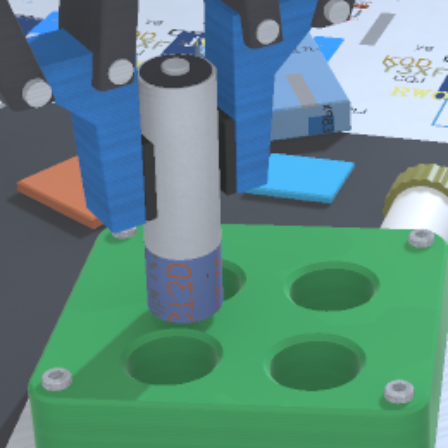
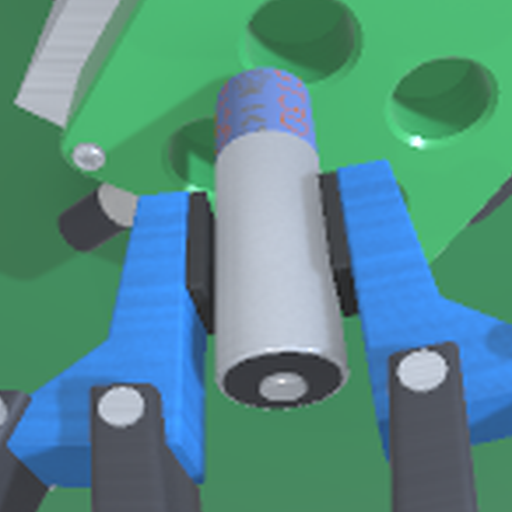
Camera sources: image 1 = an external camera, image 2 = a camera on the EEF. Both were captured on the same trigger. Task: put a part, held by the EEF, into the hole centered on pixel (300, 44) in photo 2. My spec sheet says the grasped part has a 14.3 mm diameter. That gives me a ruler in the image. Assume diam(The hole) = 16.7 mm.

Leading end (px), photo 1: [185, 303]
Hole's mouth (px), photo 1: [198, 281]
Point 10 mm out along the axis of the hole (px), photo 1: [195, 237]
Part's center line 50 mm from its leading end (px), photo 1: [175, 70]
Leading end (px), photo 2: [263, 102]
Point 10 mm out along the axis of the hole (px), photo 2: [305, 82]
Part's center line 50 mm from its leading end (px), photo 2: [282, 382]
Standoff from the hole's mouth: 2 mm
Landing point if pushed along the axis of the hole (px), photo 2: [262, 95]
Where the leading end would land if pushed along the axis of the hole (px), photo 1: [186, 311]
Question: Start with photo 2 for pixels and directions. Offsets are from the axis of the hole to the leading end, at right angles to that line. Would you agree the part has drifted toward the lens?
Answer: No
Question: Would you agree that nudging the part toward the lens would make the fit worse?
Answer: No
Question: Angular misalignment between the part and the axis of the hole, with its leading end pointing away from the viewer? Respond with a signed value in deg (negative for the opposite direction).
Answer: -3
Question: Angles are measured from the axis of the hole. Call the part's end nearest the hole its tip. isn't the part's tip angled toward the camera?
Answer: yes
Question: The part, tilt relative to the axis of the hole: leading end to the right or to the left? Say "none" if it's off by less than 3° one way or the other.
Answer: none
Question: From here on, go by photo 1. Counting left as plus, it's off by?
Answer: 3 mm
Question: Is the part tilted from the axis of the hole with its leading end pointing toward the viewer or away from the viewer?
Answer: Away
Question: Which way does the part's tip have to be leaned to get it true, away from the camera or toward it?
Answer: Toward
